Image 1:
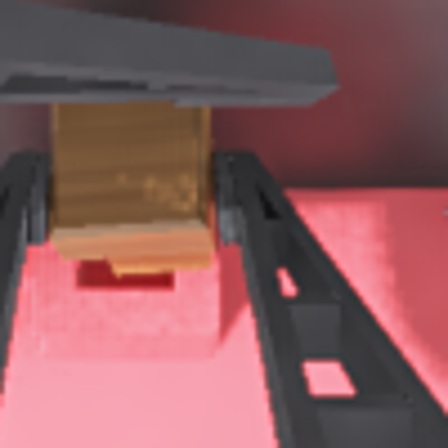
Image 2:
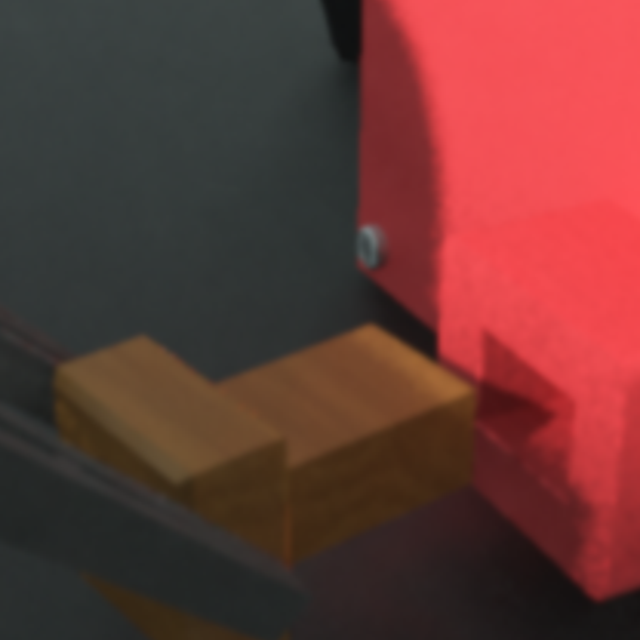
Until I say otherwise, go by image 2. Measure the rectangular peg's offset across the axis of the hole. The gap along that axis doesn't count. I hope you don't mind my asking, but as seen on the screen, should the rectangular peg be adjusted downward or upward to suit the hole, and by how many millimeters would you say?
Downward, 3.5 mm
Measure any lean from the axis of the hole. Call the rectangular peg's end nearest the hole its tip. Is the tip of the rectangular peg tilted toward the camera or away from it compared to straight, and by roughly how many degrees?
Away from the camera, 6°
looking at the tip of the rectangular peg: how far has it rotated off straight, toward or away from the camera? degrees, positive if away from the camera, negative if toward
+6°
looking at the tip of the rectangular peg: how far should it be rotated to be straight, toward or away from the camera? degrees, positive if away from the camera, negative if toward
-6°
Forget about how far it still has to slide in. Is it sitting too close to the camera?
No
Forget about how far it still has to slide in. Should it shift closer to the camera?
Yes
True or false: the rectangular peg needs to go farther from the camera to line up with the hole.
False
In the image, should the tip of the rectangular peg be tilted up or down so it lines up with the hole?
down
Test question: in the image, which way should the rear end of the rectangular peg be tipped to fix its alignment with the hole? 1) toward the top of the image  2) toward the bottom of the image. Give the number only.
1
